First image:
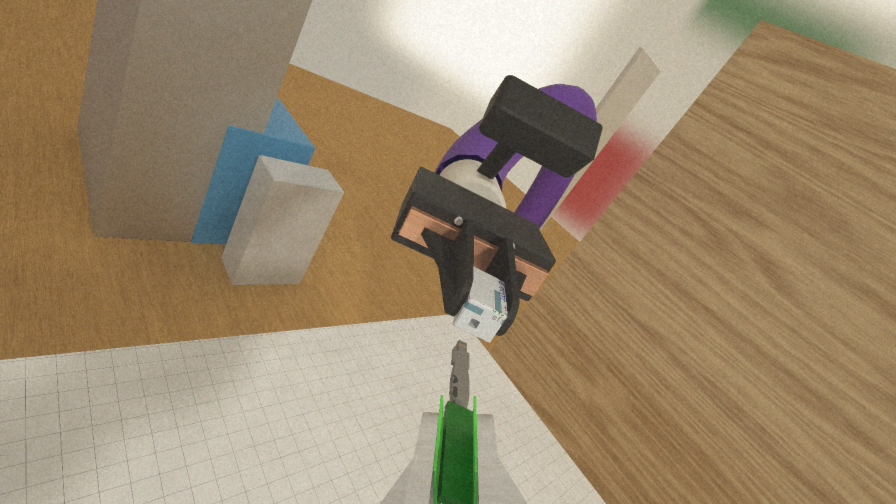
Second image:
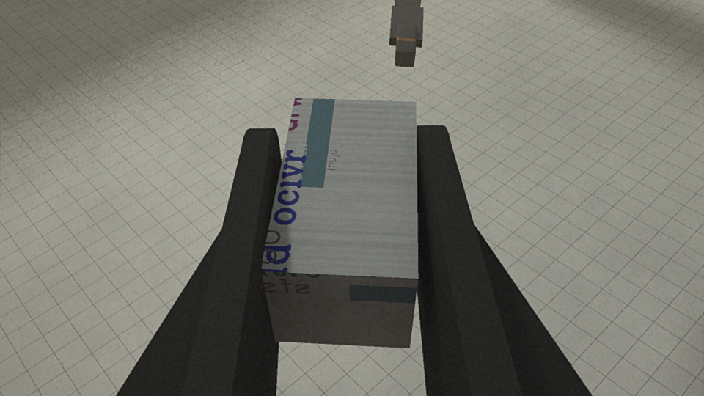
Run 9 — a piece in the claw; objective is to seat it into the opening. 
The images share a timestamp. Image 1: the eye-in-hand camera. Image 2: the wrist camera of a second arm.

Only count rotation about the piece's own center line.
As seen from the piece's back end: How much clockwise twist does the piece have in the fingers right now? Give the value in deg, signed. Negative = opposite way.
26

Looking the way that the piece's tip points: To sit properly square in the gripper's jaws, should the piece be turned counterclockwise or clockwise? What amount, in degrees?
26 deg counterclockwise

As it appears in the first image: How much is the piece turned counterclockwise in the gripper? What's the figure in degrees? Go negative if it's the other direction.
-26
